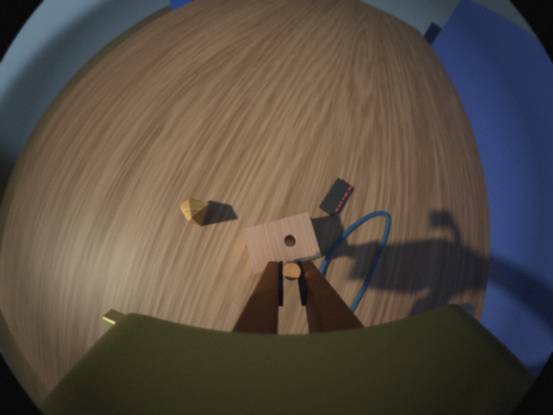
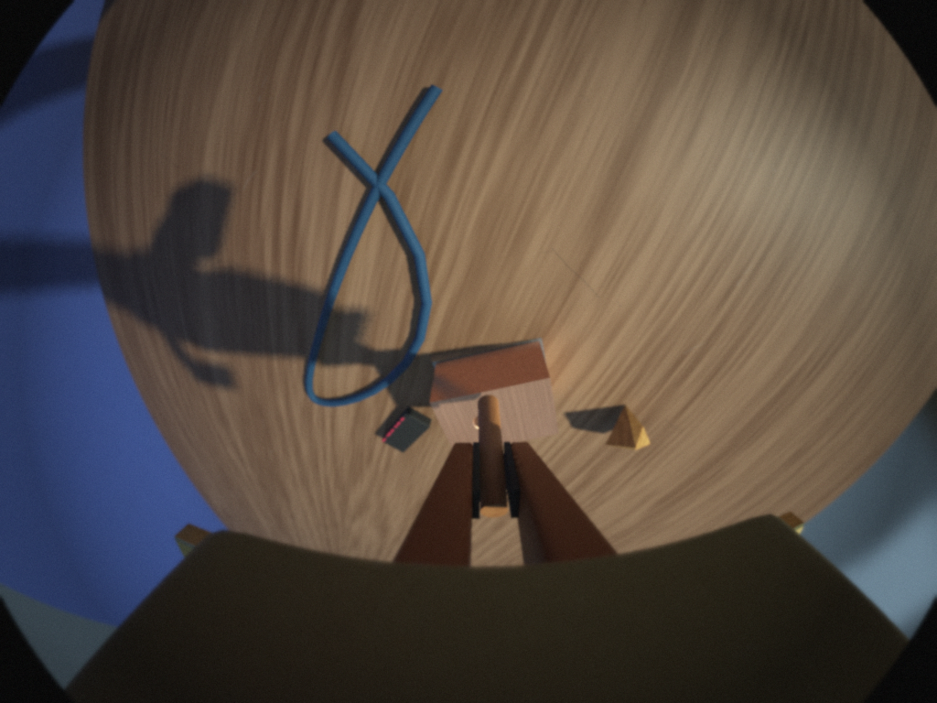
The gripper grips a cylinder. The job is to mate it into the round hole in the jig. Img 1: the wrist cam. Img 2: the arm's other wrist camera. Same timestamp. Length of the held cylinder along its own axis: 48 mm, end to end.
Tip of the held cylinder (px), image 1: (288, 266)
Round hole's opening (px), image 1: (290, 240)
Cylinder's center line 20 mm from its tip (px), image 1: (289, 267)
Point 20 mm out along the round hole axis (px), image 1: (291, 238)
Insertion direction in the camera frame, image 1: [0.02, 0.25, 0.97]
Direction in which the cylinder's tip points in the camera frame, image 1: [0.04, 0.24, 0.97]
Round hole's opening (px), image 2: (483, 422)
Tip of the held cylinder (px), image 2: (488, 402)
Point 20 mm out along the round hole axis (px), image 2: (484, 457)
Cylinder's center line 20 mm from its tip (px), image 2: (490, 441)
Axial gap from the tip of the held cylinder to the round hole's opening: 7 mm
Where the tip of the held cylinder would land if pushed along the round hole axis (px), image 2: (487, 390)
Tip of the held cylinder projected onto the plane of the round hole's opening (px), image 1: (288, 265)
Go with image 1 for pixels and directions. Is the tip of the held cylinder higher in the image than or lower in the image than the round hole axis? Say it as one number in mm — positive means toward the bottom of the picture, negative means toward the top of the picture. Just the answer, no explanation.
+19
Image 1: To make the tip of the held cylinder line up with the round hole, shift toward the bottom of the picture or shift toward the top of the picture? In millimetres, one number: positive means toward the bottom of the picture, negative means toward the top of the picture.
-19
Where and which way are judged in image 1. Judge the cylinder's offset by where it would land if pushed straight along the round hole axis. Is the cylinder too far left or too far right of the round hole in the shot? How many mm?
Left, 1 mm
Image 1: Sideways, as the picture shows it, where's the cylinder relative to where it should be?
Too far left
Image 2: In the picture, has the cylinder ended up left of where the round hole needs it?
No
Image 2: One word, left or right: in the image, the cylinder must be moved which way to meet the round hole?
left
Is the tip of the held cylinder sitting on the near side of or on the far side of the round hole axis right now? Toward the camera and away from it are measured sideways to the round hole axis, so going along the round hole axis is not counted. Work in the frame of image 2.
Near side
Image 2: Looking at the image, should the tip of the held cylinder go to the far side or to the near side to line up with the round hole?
Far side
